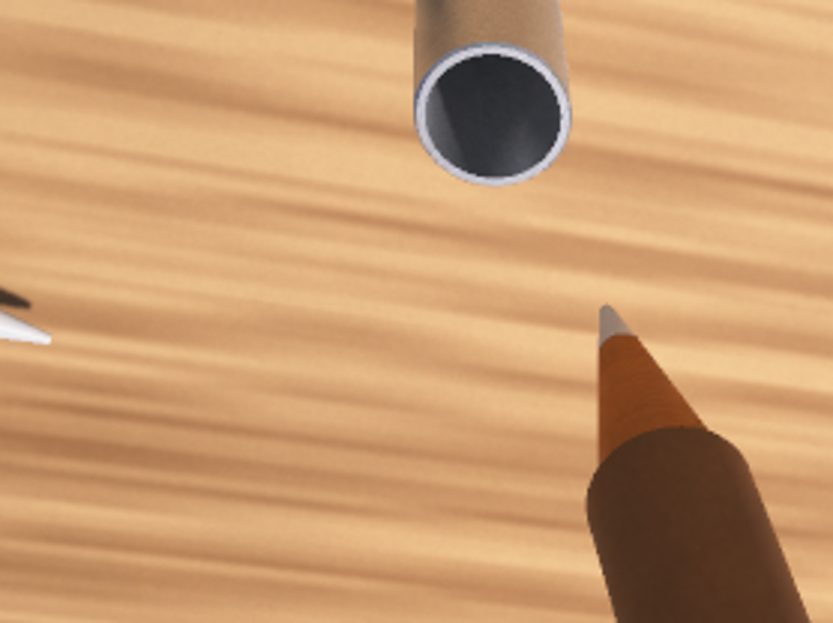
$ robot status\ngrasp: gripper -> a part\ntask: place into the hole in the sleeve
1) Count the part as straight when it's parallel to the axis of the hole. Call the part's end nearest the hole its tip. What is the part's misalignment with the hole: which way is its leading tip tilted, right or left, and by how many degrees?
Left, 6 degrees
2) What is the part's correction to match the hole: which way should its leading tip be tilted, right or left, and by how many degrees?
Right, 6 degrees
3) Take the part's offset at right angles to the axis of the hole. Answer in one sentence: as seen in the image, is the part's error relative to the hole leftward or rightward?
Its error is rightward.
